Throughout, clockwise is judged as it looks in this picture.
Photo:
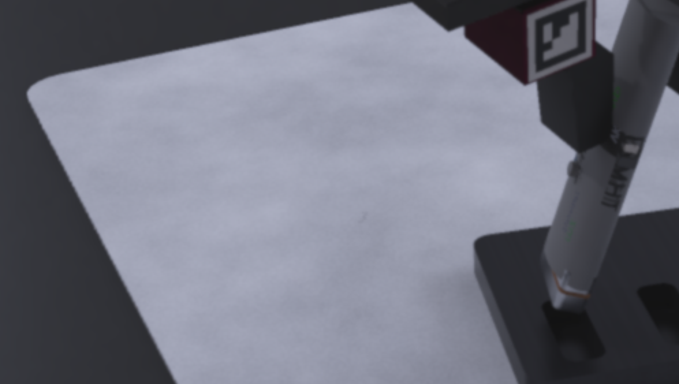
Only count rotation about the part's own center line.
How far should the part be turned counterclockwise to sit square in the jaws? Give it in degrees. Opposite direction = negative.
28
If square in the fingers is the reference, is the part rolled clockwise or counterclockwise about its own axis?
clockwise
